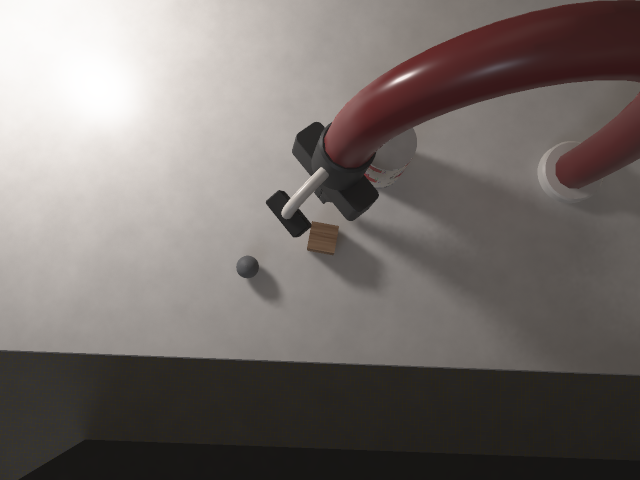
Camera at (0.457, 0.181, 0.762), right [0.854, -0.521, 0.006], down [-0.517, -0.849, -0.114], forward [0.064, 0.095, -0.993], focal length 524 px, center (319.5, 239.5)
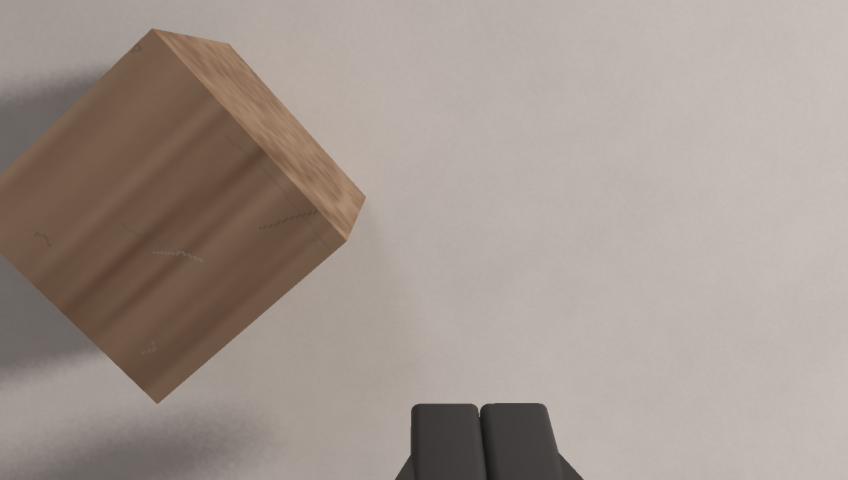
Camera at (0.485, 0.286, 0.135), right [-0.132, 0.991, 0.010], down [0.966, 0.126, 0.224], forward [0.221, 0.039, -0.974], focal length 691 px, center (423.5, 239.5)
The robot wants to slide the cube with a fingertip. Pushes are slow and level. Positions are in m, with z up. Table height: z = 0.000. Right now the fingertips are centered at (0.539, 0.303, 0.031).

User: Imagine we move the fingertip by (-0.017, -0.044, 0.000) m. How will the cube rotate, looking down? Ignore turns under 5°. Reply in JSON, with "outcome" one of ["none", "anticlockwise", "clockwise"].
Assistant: {"outcome": "clockwise"}

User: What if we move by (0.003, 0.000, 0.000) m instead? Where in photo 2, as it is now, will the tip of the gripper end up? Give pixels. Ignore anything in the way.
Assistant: (475, 446)

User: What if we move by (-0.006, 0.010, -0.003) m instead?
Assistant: (541, 394)

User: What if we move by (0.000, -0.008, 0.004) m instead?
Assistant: (429, 432)
